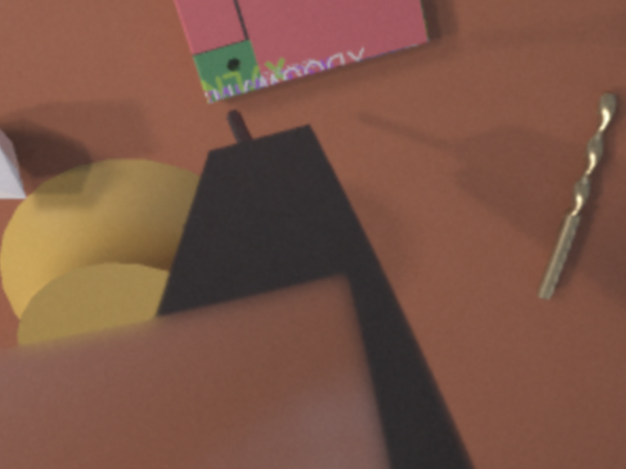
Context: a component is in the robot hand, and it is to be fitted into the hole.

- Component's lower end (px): [233, 115]
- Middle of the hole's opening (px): [234, 65]
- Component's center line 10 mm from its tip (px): [241, 133]
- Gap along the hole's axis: 2.9 cm
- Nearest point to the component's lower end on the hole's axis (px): [242, 112]
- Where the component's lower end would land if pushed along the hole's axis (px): [226, 68]
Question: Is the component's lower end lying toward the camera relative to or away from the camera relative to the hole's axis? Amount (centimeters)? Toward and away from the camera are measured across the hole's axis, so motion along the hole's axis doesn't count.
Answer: Away, 0.1 cm
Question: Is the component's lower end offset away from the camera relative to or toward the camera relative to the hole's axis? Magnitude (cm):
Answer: Away, 0.1 cm
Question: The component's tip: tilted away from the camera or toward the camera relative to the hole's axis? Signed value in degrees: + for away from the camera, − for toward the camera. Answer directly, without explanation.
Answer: +3
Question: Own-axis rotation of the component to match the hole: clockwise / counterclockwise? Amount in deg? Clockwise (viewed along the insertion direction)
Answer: Hard to tell from this view: probably between 11° clockwise and 31° counterclockwise. A closer look or another angle would help.
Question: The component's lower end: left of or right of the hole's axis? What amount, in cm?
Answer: Left, 0.2 cm
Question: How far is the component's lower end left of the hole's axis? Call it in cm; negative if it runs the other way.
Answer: +0.2
